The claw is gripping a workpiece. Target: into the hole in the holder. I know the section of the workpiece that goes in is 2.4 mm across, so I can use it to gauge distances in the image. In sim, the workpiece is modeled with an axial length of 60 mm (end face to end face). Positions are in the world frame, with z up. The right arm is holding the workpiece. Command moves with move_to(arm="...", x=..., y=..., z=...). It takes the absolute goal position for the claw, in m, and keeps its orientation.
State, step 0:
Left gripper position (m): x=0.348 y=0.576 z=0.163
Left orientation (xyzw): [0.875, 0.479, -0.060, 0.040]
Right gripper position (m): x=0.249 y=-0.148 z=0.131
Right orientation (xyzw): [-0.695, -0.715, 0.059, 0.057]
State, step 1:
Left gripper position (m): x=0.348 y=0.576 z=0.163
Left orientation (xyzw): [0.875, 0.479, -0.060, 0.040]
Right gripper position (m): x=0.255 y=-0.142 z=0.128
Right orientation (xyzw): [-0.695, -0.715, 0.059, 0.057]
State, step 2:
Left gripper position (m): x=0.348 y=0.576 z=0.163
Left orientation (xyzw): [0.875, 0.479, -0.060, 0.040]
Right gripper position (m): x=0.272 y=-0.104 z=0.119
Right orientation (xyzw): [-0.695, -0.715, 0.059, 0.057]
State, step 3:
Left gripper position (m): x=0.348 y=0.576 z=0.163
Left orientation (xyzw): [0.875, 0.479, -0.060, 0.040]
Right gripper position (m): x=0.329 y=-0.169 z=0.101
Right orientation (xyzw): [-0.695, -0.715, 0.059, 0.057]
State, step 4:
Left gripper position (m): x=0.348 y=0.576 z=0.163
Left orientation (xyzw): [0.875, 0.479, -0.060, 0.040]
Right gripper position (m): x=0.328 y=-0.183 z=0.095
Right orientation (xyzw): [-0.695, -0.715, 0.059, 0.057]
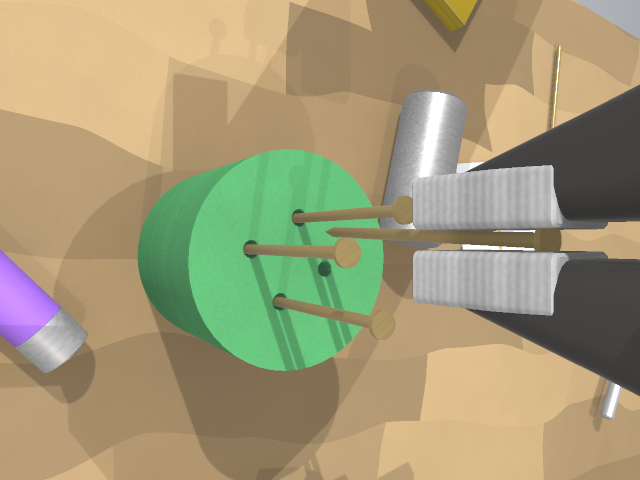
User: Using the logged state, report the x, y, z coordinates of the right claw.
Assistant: x=0.328 y=-0.183 z=0.095
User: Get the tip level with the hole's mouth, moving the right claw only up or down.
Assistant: move_to(arm="right", x=0.328, y=-0.183, z=0.090)
